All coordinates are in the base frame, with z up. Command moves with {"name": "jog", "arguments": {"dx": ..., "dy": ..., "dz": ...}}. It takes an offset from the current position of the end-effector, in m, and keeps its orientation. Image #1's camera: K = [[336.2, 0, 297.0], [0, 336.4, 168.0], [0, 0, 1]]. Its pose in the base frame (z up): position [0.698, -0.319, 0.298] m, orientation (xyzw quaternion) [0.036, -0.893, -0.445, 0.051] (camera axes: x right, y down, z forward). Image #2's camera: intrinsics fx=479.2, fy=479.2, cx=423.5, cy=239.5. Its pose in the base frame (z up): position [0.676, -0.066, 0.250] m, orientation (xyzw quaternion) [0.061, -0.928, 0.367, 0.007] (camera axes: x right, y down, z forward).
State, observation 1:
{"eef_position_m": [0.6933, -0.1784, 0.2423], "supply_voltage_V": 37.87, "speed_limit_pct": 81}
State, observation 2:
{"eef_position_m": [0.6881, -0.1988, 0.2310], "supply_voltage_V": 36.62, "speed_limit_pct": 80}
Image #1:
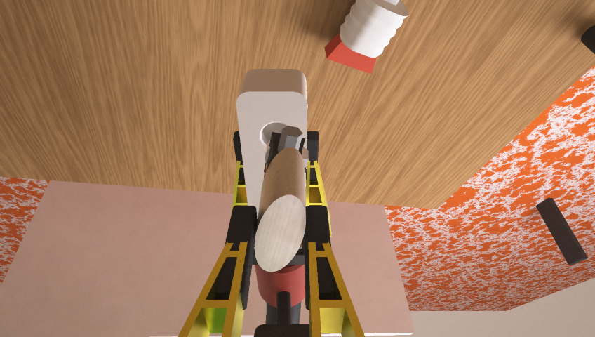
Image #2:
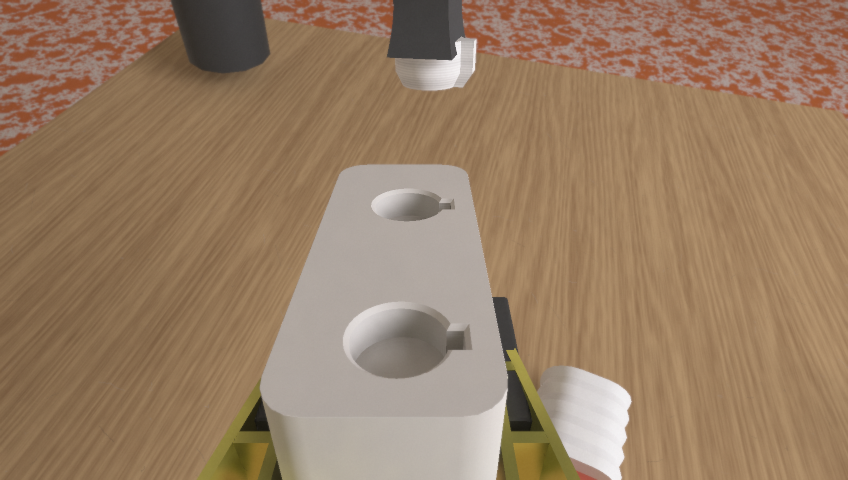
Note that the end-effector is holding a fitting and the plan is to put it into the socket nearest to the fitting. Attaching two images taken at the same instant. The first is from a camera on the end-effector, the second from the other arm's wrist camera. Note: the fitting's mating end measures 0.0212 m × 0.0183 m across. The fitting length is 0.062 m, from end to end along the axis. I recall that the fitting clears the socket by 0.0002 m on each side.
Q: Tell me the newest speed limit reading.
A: 80%
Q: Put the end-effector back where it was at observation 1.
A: {"name": "jog", "arguments": {"dx": 0.0052, "dy": 0.0204, "dz": 0.0113}}
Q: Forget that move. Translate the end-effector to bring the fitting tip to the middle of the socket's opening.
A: {"name": "jog", "arguments": {"dx": 0.0023, "dy": 0.0212, "dz": -0.0257}}
